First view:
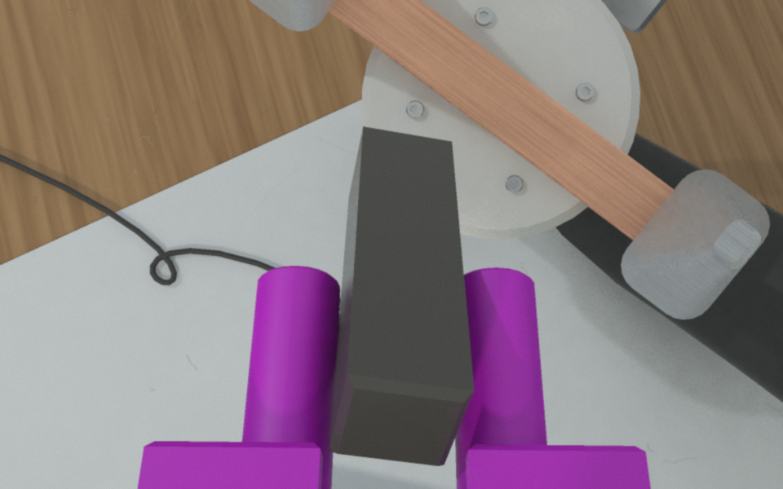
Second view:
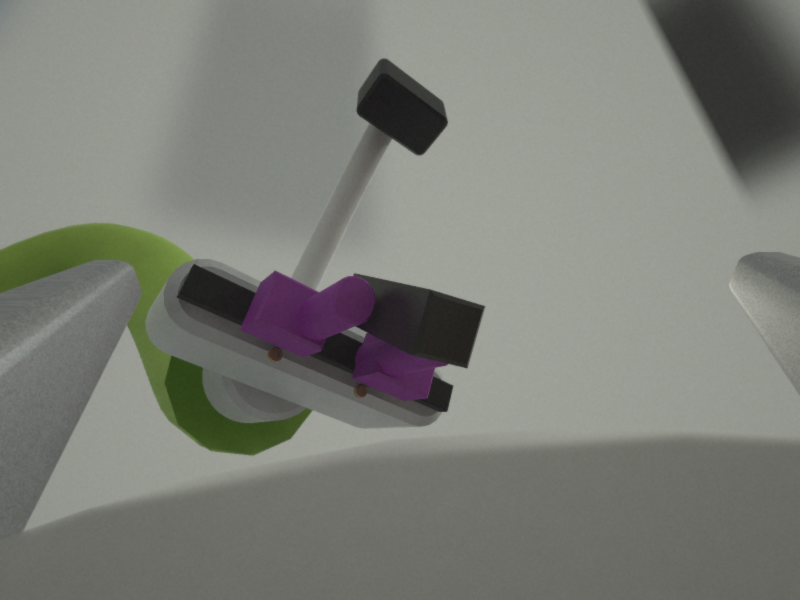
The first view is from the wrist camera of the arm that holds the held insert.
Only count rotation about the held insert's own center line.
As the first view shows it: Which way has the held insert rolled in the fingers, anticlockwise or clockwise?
Clockwise
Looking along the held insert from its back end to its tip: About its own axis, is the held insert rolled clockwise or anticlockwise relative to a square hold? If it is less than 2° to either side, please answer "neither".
Clockwise
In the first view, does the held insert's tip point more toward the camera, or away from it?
Away
